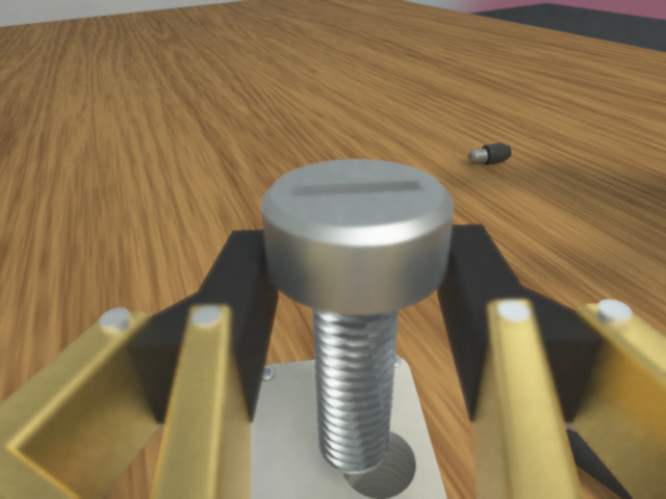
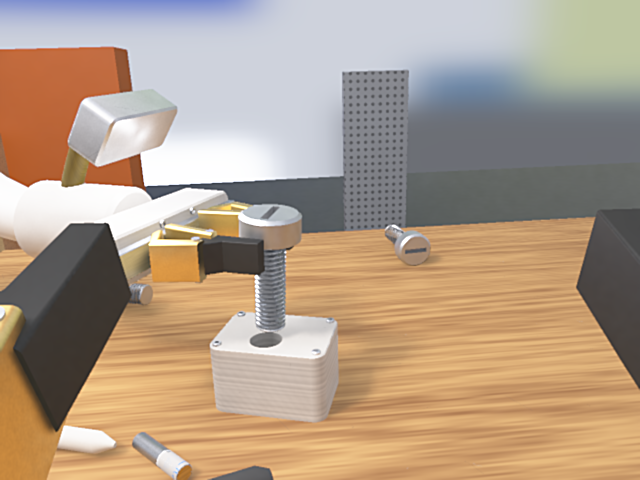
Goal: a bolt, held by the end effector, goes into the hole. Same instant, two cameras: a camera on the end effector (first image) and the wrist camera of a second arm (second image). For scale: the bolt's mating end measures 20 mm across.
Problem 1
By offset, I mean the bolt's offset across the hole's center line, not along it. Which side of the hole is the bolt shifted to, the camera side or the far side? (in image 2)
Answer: The far side, 5.8 mm.
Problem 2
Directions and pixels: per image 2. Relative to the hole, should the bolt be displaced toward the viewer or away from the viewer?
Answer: Toward the viewer
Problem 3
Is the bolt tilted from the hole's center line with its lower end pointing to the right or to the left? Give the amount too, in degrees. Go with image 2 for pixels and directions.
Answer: Left, 3°
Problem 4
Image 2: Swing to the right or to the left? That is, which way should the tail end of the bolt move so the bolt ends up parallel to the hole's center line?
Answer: Left
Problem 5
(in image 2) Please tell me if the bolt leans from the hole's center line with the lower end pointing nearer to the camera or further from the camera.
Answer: Further
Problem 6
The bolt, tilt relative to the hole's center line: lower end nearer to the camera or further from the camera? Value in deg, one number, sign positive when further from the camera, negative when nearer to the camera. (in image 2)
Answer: 3
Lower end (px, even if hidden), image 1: [353, 444]
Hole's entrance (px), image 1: [378, 461]
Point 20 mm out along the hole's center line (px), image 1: [378, 418]
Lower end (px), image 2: [270, 325]
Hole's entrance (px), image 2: [266, 339]
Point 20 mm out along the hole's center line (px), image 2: [264, 311]
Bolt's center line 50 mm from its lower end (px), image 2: [270, 254]
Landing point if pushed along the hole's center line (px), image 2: [271, 335]
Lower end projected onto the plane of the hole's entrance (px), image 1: [354, 459]
